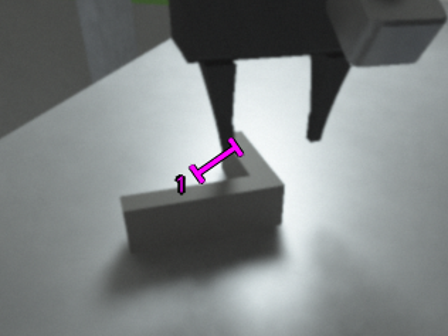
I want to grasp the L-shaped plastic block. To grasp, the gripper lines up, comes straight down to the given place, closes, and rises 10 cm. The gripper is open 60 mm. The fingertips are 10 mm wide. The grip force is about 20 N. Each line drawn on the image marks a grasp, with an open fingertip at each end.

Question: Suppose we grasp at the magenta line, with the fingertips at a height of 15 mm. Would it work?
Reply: No
